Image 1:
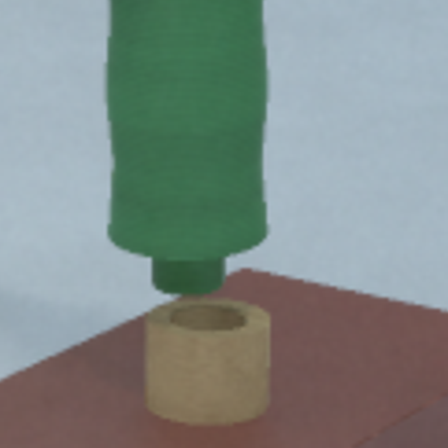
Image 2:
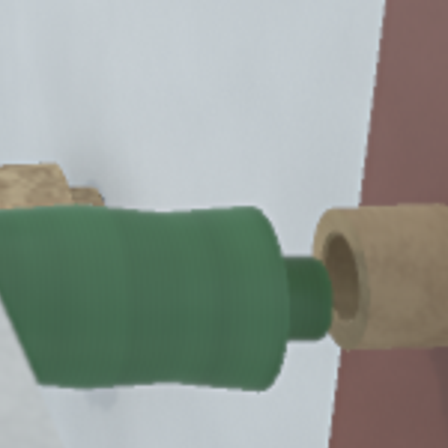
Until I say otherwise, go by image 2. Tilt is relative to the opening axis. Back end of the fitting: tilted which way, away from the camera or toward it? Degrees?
Toward the camera, 2°

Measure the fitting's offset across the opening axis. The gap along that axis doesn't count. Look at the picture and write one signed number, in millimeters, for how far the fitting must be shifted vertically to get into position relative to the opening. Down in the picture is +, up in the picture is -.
-1.8 mm

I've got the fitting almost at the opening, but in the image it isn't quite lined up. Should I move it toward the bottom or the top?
top

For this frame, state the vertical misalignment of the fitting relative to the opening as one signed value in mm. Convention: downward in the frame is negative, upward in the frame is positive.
-1.8 mm

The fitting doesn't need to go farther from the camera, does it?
Yes, it does.

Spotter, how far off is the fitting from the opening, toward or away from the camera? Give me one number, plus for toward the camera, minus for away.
+2.4 mm

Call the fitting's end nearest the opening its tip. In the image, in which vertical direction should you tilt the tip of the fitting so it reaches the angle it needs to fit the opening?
Up

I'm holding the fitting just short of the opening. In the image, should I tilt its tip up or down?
Up
